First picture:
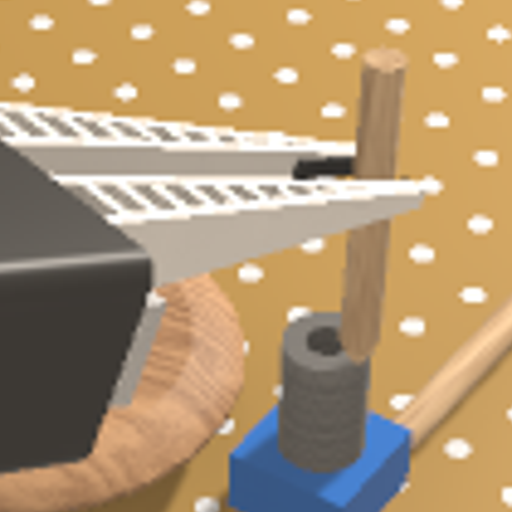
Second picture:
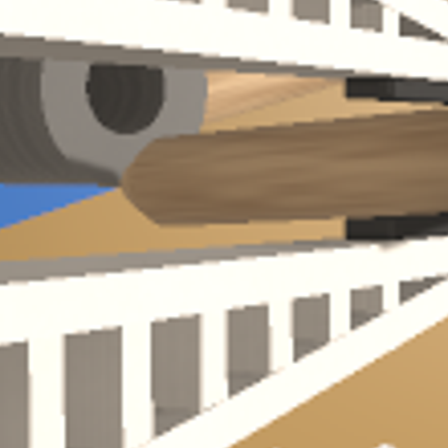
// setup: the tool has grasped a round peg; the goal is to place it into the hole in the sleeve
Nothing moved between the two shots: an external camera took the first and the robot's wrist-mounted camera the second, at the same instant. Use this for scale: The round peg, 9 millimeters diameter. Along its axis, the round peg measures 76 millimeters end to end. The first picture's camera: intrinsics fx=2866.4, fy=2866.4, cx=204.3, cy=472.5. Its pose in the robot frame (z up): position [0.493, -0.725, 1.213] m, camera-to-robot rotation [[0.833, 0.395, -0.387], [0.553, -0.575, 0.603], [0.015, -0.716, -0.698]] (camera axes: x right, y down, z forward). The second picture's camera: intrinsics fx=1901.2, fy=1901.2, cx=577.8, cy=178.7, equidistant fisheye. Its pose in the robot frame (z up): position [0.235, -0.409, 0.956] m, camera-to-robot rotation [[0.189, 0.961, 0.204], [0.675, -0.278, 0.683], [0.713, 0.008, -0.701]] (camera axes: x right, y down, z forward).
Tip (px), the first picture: (357, 357)
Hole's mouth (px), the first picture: (327, 341)
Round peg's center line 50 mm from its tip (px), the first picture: (375, 165)
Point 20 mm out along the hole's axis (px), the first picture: (331, 272)
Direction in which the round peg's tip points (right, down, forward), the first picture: [-0.04, 0.78, 0.63]
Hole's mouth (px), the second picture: (126, 87)
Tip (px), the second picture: (136, 184)
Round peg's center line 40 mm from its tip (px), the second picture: (412, 163)
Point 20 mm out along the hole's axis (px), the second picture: (237, 81)
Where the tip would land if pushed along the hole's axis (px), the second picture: (126, 184)
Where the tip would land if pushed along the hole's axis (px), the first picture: (357, 363)
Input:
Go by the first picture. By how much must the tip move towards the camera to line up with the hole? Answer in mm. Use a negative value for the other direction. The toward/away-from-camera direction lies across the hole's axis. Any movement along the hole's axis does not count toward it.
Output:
-7
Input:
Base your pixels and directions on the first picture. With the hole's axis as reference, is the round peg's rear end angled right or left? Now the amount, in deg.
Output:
Right, 1°
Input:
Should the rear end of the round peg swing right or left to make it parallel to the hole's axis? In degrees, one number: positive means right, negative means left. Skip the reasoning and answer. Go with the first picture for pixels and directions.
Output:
-1
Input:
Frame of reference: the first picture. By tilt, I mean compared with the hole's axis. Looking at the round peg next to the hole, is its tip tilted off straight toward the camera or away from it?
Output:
Its tip is tilted off toward the camera.
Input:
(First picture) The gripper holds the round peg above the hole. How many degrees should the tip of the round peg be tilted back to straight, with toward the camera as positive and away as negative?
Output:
-5°
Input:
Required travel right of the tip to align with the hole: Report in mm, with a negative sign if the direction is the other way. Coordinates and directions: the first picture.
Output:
-7
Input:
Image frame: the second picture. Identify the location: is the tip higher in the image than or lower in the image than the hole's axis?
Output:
Lower
